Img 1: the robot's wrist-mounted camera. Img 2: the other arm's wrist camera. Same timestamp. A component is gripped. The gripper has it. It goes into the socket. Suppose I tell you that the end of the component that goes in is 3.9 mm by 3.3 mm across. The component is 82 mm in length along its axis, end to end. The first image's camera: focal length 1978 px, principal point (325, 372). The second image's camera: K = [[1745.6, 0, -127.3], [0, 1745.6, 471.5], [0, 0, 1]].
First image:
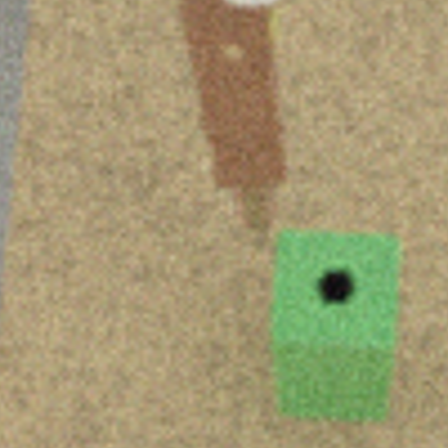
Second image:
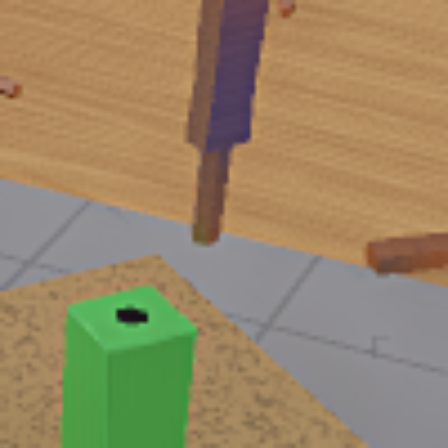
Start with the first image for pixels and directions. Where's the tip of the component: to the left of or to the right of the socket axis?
left
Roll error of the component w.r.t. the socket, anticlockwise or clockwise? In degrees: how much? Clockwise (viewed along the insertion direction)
Hard to tell from this view: probably between 7° clockwise and 22° anticlockwise. I'd look again from closer, or from another side.
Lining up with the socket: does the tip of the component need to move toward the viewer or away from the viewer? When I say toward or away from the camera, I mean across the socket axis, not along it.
toward
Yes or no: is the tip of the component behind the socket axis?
yes
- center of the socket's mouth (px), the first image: (336, 287)
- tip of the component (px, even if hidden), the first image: (258, 217)
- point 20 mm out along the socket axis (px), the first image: (337, 219)
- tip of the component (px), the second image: (204, 239)
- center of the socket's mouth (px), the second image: (131, 316)
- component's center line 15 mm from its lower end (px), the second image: (218, 126)
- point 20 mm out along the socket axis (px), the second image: (141, 172)
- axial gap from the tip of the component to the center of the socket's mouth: 10.8 mm
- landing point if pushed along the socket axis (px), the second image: (196, 314)
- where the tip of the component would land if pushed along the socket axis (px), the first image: (262, 254)
